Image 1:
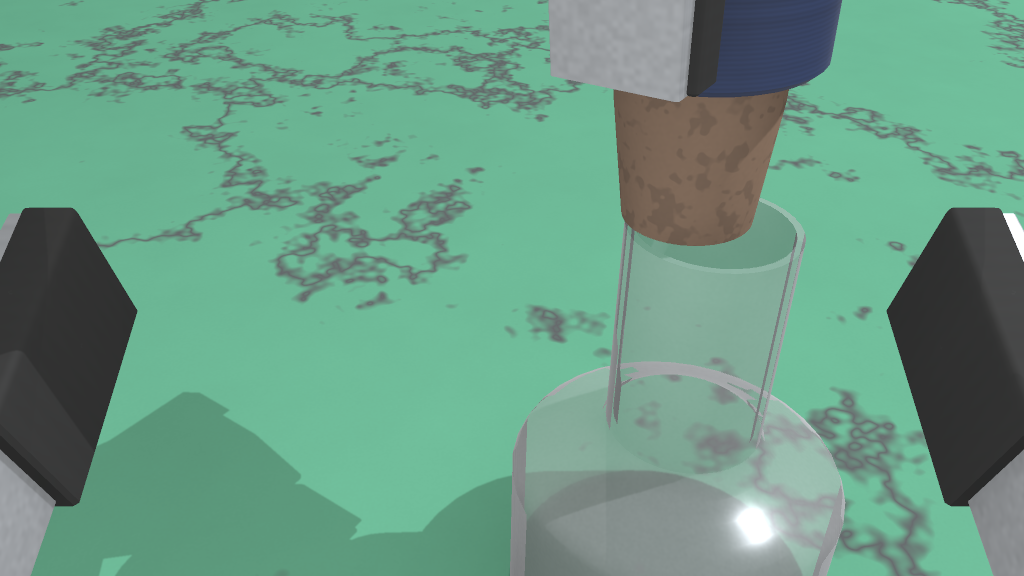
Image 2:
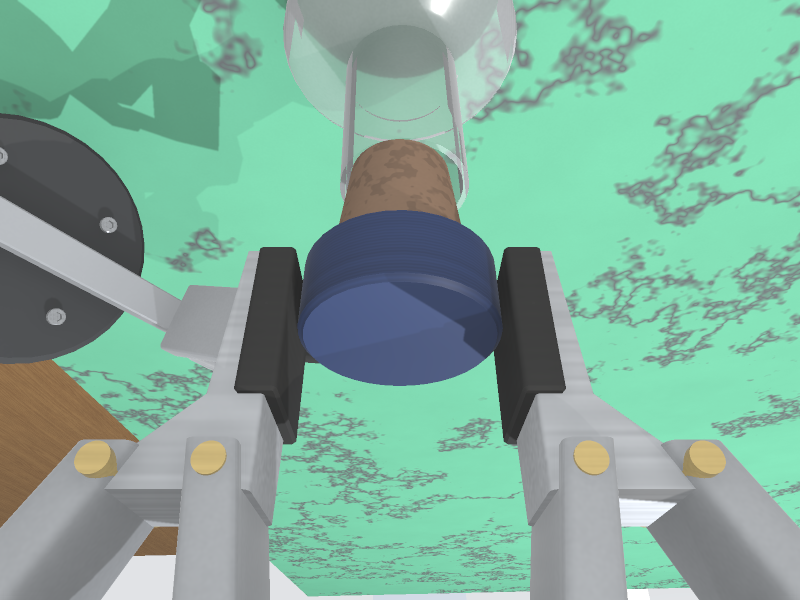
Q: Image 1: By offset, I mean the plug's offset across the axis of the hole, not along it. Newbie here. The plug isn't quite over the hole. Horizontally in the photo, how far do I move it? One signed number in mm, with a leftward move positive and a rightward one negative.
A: -4.7 mm

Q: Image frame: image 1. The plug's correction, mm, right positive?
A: 4.7 mm

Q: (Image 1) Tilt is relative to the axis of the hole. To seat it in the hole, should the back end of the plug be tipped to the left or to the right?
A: right

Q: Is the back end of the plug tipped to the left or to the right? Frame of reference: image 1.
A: left

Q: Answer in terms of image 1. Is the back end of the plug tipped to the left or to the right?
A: left
